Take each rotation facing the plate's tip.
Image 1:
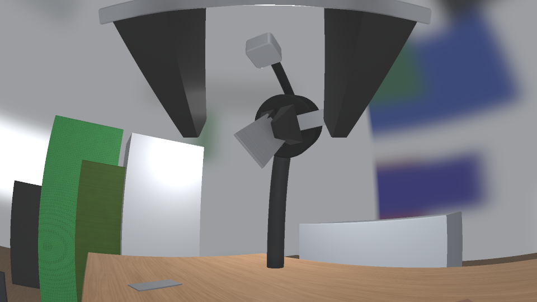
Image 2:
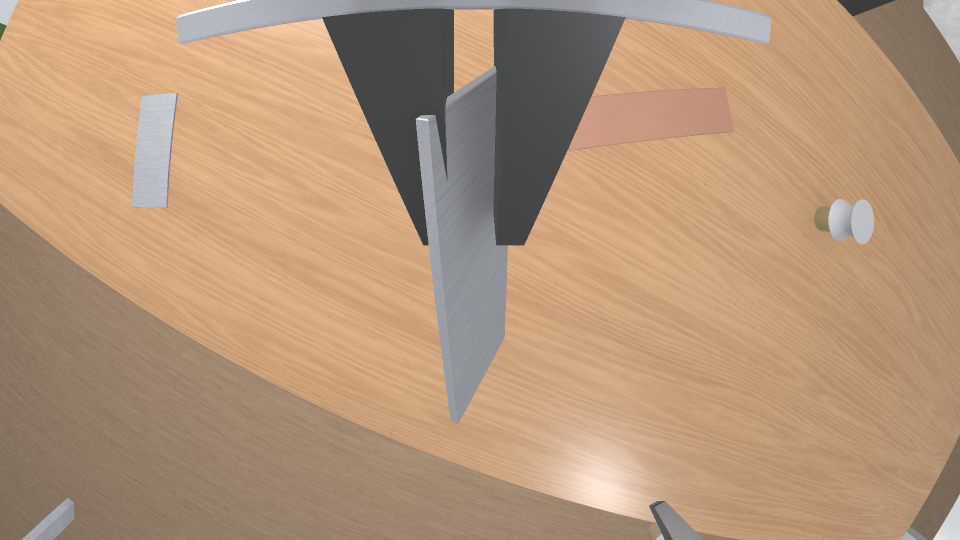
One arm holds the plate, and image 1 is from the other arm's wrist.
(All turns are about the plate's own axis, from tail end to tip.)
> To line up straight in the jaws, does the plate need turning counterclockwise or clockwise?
Clockwise
